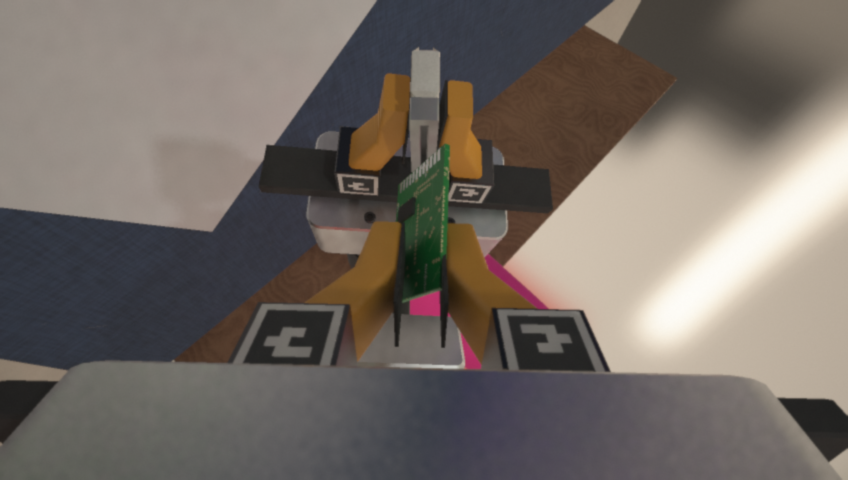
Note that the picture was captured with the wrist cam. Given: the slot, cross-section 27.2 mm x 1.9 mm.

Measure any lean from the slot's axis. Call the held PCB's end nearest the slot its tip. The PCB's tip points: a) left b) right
b
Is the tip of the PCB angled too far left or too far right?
Too far right
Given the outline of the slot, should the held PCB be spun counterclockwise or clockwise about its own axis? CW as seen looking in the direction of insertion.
Counterclockwise
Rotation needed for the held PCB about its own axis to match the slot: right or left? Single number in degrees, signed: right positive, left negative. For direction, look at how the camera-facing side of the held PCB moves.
-29
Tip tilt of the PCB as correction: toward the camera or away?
As correction, the tip should be tilted 5° toward the camera.
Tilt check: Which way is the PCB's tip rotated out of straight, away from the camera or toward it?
The tip is rotated 5° away from the camera.
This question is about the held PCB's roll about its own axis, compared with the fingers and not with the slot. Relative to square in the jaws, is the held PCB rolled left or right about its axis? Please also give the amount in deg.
Right, 29°
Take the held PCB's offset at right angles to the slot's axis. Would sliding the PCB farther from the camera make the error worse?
No
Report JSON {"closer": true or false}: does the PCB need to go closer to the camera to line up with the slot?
{"closer": false}
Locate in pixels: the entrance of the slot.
[423, 150]
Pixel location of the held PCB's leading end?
[422, 166]
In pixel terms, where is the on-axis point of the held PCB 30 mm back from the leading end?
[415, 265]
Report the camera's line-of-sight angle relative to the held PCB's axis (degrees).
58°
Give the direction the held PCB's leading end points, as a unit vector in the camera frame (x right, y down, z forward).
[0.05, -0.93, 0.35]
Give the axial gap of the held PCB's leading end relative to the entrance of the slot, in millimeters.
8 mm
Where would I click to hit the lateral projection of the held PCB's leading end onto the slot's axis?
[422, 174]
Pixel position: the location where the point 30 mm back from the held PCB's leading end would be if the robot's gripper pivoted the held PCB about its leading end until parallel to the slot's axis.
[419, 268]
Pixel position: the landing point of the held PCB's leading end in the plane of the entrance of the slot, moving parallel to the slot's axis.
[422, 141]
